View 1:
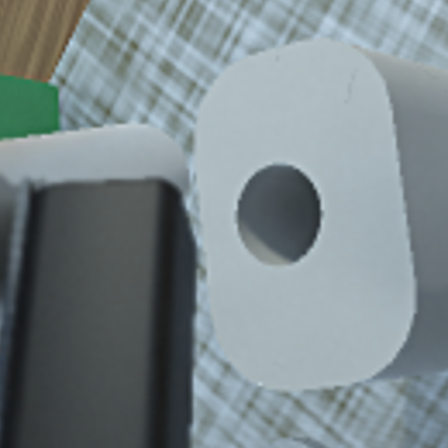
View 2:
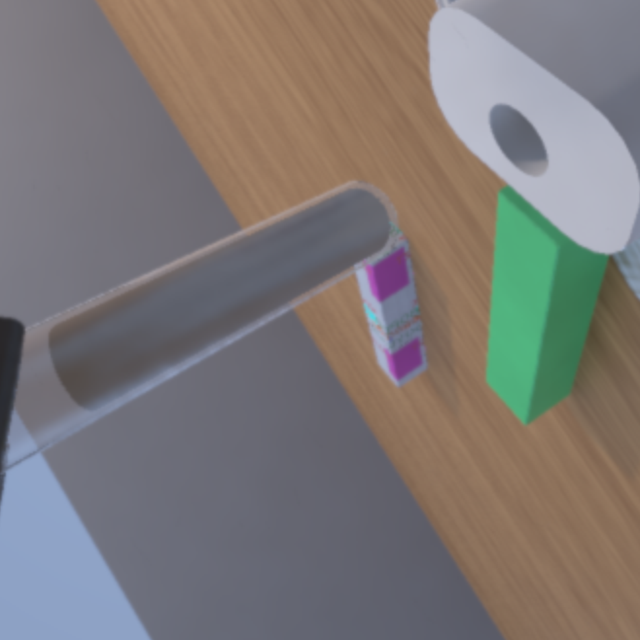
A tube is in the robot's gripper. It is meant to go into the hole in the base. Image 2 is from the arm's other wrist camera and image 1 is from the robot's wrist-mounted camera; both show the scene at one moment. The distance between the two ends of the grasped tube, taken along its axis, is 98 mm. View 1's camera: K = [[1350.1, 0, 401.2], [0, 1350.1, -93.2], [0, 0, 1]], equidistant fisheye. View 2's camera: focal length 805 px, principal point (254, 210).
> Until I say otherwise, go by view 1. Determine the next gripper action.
Swing the tube's back end 5.5° toward the top of the picture and 30.5° further from the camera, pivoting on its tip. Shift the tube 3.0 mm toward the bottom of the picture and 1.3 mm nearer to the camera. Then guide it straight in.
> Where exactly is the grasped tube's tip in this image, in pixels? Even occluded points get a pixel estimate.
(136, 177)
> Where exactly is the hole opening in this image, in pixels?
(278, 215)
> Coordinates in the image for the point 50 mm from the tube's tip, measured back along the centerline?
(18, 219)
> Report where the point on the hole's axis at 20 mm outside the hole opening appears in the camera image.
(181, 207)
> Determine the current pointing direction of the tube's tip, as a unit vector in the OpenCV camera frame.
[0.00, 0.13, 0.99]
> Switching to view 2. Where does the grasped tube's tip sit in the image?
(368, 217)
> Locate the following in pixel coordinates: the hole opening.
(517, 140)
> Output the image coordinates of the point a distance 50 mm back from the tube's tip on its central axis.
(107, 350)
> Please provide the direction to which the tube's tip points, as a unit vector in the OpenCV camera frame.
[0.71, -0.31, 0.64]
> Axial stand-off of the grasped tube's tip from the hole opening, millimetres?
27.1 mm
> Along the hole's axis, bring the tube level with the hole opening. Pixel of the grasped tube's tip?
(503, 131)
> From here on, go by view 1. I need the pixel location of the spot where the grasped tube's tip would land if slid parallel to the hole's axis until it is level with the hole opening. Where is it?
(271, 191)
